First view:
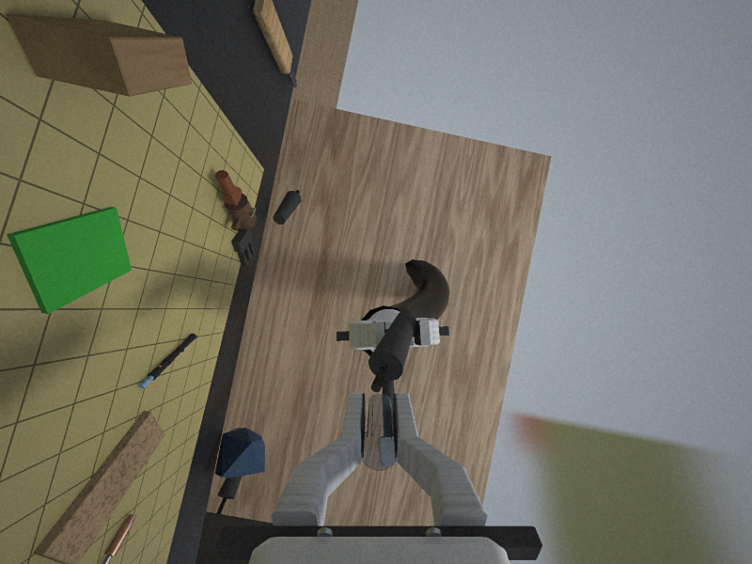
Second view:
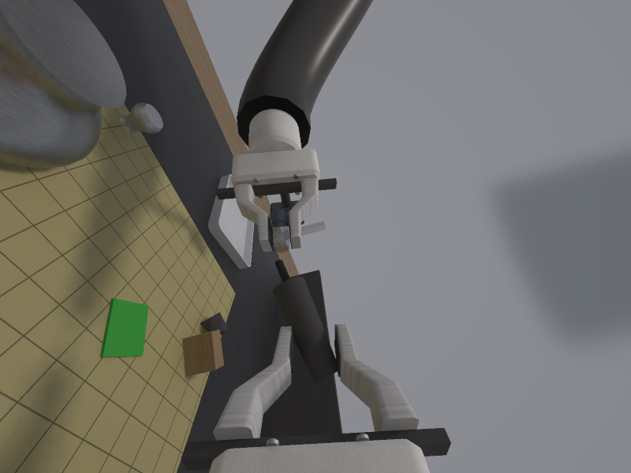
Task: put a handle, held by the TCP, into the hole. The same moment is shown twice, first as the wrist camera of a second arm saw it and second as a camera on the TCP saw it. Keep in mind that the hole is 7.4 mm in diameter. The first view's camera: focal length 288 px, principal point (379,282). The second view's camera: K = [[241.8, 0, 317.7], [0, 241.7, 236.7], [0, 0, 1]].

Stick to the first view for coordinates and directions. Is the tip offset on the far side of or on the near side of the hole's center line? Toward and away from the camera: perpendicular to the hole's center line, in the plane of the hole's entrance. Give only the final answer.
Far side
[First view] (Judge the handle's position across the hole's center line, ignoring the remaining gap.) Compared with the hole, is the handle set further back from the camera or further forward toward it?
Further back
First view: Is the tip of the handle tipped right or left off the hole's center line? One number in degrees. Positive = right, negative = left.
-17
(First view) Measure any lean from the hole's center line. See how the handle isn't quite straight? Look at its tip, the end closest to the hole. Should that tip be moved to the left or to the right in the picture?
Right
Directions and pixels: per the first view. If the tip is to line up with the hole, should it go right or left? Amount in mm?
Right, 3 mm
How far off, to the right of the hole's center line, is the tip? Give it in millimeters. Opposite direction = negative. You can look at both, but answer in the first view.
-3
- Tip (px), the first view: (375,388)
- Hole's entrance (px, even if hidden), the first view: (379,401)
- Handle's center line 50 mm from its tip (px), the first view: (397,339)
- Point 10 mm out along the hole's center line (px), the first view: (380,388)
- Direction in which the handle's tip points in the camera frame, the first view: [-0.31, 0.39, -0.87]
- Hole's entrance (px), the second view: (281,248)
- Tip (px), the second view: (278,261)
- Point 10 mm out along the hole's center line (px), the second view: (282,260)
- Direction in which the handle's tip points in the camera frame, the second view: [-0.43, -0.78, 0.46]
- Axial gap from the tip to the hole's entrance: 11 mm
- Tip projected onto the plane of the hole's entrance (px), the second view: (277,247)
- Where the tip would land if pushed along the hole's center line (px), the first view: (374,404)
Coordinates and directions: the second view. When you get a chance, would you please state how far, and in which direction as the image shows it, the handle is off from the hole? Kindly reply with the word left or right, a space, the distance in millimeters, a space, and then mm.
left 3 mm
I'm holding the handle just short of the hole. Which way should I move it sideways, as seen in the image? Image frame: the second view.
Right.
